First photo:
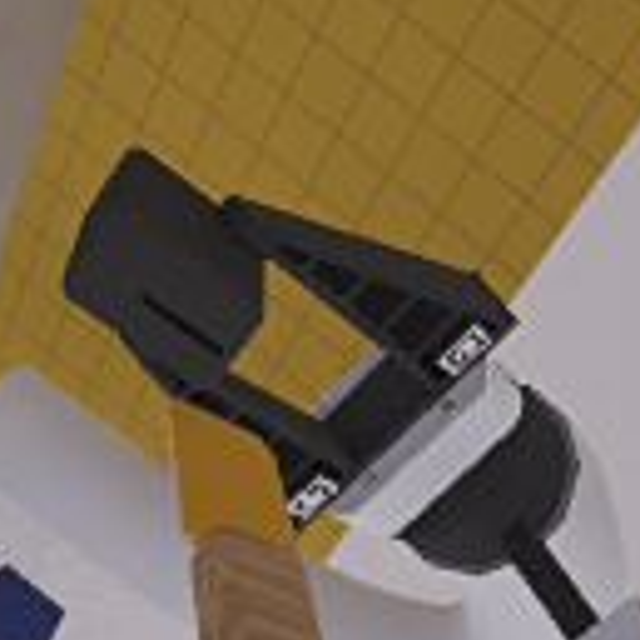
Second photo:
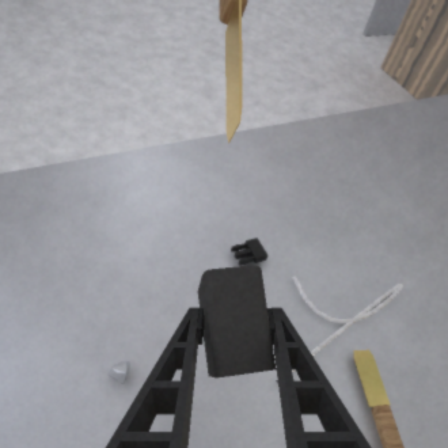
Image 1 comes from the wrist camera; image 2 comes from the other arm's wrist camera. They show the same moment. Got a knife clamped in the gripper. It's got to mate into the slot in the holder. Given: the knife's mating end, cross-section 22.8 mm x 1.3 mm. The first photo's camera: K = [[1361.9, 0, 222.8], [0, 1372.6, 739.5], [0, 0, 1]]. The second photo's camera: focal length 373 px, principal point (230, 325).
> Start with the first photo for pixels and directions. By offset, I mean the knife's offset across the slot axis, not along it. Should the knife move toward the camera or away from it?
away
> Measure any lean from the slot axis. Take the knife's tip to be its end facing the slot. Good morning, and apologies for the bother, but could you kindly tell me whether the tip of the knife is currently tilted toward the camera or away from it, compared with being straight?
Away
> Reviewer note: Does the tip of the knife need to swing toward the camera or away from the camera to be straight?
The tip needs to swing 5° toward the camera.
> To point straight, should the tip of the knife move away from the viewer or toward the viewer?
toward
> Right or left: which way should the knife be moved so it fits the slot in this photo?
left
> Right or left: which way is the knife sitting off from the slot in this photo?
right
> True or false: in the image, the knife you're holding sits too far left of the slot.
False
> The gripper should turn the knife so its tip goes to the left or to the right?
So the tip goes to the right.
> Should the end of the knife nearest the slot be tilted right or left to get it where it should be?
right
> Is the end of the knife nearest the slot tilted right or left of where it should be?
left
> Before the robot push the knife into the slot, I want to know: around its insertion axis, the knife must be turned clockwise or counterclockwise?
Clockwise
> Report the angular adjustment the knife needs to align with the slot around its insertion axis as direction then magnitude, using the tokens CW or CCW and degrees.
CW 8
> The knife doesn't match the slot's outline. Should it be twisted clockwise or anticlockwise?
clockwise
